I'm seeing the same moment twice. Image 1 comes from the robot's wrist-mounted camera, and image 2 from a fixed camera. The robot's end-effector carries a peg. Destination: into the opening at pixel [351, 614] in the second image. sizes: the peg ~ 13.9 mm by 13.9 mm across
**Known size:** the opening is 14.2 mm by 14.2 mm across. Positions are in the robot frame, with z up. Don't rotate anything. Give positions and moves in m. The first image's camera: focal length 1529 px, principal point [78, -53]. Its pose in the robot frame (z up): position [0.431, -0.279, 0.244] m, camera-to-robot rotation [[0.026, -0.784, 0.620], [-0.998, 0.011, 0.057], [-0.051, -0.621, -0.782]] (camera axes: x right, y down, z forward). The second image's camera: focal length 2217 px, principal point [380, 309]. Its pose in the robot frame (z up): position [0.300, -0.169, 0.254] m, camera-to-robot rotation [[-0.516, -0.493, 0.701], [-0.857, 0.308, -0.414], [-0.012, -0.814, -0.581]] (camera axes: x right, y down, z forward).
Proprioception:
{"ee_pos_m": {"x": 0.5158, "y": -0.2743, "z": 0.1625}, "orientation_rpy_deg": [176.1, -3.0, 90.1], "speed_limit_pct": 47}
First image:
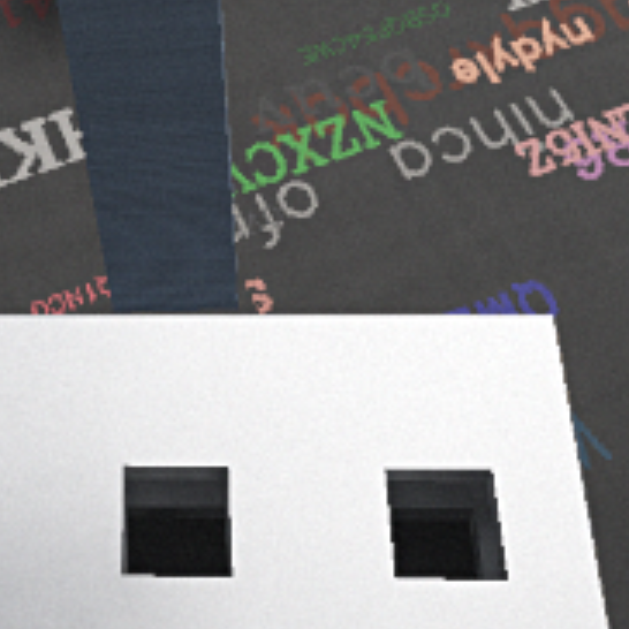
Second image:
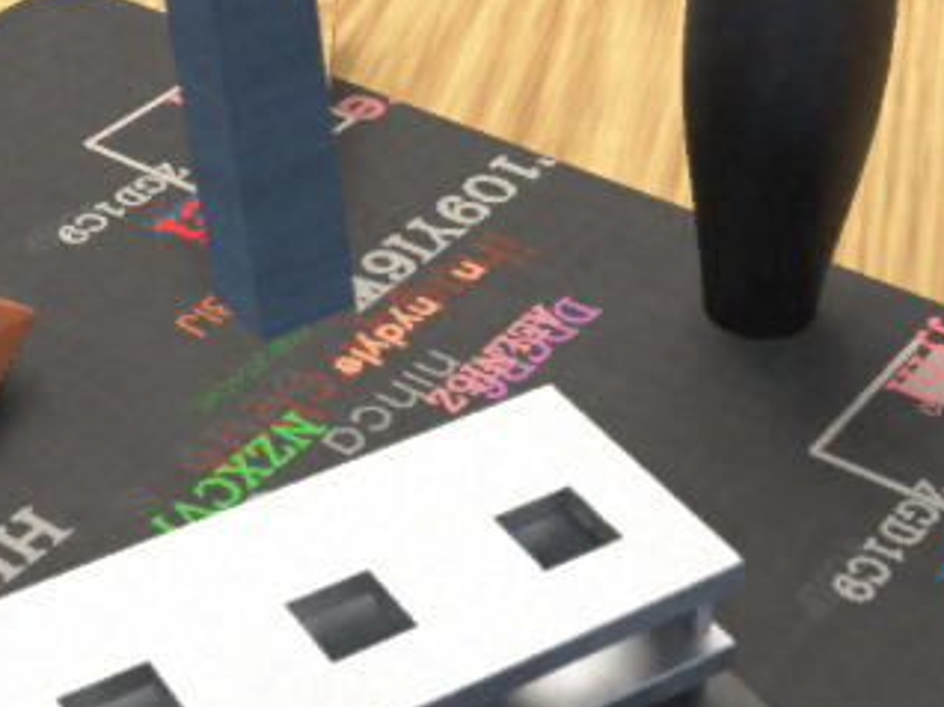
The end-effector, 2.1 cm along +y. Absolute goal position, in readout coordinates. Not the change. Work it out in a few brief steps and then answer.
Now at {"x": 0.5158, "y": -0.2743, "z": 0.1625}
Move by {"x": 0.0000, "y": 0.0210, "z": 0.0000}
x: 0.5158 + 0.0000 = 0.5158
y: -0.2743 + 0.0210 = -0.2533
z: 0.1625 + 0.0000 = 0.1625
Final answer: {"x": 0.5158, "y": -0.2533, "z": 0.1625}
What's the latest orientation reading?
[176.1, -3.0, 90.1]
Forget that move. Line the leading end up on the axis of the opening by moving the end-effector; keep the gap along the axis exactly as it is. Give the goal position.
{"x": 0.5002, "y": -0.2742, "z": 0.1625}
